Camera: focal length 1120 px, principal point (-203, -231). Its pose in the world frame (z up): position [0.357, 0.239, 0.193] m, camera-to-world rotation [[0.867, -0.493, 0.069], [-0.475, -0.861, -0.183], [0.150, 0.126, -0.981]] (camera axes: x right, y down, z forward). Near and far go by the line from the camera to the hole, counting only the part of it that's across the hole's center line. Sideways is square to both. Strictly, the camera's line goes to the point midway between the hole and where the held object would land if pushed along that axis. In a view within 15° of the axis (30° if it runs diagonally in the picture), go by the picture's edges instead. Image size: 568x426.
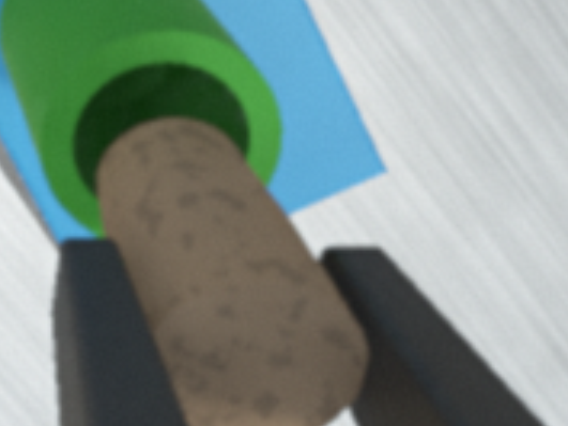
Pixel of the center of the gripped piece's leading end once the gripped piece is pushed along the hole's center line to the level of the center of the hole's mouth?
(165, 172)
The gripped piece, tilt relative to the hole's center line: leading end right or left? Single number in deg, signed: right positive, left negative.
4
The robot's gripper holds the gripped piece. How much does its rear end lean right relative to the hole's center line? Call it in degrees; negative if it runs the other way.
-4
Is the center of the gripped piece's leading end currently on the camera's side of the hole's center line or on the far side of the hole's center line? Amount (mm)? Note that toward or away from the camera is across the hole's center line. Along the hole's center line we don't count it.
3.6 mm to the far side
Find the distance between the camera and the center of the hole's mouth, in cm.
13.9 cm
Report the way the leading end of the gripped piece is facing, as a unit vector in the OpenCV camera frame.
[0.02, -0.34, 0.94]
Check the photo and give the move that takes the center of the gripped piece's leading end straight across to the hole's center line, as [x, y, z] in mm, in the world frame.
[1.0, 3.6, 0.2]
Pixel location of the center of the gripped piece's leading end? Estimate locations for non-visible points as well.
(169, 178)
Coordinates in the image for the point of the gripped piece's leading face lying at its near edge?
(140, 126)
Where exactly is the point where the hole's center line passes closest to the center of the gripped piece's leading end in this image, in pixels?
(164, 148)
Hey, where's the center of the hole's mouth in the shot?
(160, 142)
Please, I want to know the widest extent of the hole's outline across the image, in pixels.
179
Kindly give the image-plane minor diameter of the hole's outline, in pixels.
157
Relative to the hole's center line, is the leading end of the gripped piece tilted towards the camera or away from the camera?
towards
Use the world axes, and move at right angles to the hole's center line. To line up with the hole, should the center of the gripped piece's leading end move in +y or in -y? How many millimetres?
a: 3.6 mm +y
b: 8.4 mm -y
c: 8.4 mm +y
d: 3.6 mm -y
a
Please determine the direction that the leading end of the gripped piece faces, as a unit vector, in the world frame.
[0.25, 0.11, -0.96]
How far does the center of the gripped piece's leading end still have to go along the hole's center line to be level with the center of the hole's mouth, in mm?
1.2 mm
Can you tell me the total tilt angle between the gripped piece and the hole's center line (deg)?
7
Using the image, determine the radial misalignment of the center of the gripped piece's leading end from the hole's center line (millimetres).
3.8
